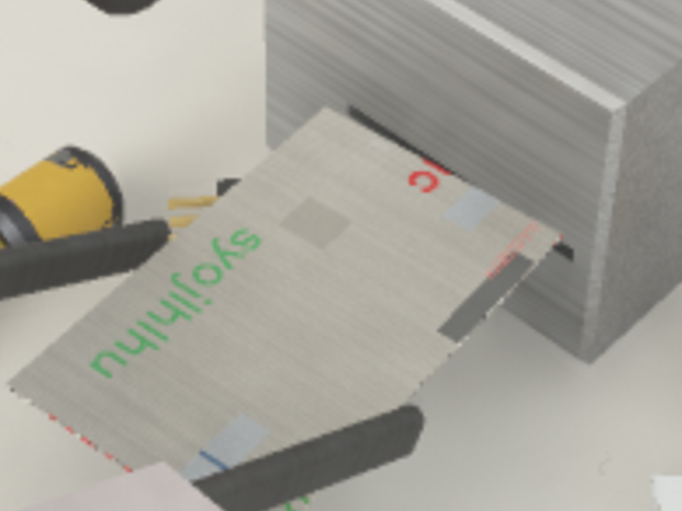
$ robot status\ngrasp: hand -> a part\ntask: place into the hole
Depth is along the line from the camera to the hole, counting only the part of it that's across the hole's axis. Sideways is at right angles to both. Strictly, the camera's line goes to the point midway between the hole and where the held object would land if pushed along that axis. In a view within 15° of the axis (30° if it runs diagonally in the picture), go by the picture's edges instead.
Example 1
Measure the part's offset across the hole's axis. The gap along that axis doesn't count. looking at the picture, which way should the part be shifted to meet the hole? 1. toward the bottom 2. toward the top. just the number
1

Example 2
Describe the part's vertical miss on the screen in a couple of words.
Too far up

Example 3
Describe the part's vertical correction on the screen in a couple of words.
Move it down

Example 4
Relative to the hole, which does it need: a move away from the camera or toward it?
away

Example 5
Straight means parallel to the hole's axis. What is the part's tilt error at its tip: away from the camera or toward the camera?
The tip is off by 3° away from the camera.

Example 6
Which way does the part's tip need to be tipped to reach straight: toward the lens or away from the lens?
Toward the lens, by 3°.

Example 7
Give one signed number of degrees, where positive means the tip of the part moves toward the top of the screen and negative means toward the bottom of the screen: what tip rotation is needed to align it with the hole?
-5
